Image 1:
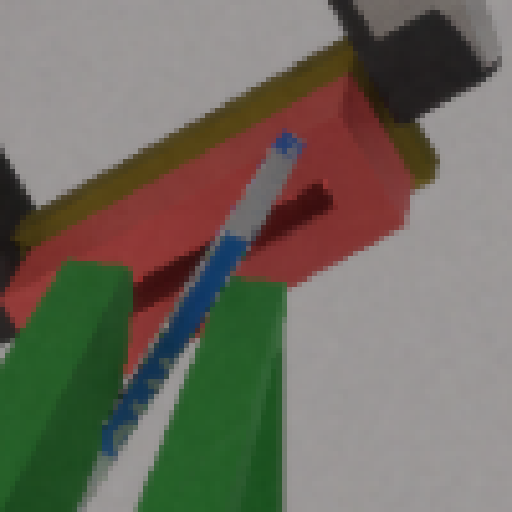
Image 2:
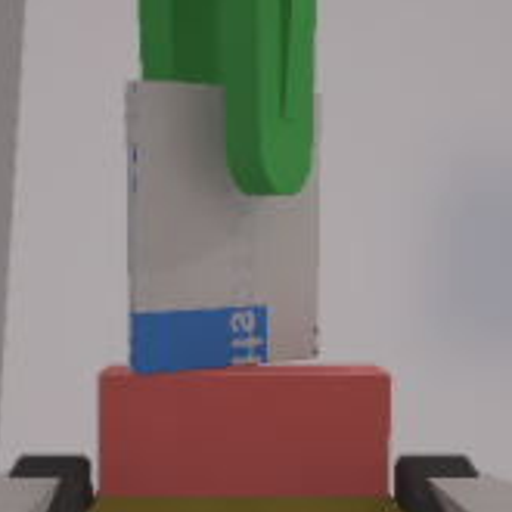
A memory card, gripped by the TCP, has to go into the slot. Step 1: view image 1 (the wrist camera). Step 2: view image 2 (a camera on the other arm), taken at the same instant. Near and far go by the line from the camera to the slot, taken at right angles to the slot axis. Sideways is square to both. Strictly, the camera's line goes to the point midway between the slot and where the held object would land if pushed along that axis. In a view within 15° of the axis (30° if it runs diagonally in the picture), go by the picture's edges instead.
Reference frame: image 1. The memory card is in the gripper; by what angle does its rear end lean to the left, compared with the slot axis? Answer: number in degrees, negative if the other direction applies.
3

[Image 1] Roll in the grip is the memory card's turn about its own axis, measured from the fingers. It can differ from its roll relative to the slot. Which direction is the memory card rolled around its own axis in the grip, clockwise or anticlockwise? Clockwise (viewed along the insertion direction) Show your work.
Across its leading end, its midline runs from (208,249) to (230,262)
Square in the fingers, that would run from (206,254) to (232,257)
So it's rolled about 26° clockwise
=> clockwise

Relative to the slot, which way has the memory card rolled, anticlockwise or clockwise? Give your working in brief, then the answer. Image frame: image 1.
Across its leading end, its midline runs from (208,249) to (230,262)
Matched to the slot, that would run from (213,245) to (226,267)
So it's rolled about 28° anticlockwise
=> anticlockwise

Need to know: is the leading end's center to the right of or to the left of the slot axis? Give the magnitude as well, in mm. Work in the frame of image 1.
right, 1.2 mm

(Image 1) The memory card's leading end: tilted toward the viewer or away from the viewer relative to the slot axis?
away
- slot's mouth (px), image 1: (200,264)
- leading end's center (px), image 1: (219,256)
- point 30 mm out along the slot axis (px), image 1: (149,396)
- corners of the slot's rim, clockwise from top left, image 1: (69,319), (320,182), (335,207), (84,343)
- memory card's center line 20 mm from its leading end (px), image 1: (180,325)
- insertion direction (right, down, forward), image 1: [0.07, -0.33, 0.94]
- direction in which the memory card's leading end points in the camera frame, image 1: [0.11, -0.28, 0.95]
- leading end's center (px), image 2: (227,365)
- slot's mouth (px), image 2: (243,369)
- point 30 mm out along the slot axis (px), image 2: (243,111)
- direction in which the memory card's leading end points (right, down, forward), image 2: [0.00, 0.99, 0.12]
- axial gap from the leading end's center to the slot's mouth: 0.5 mm
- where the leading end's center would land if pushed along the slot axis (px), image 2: (227,369)
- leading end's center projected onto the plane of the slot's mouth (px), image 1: (220,254)
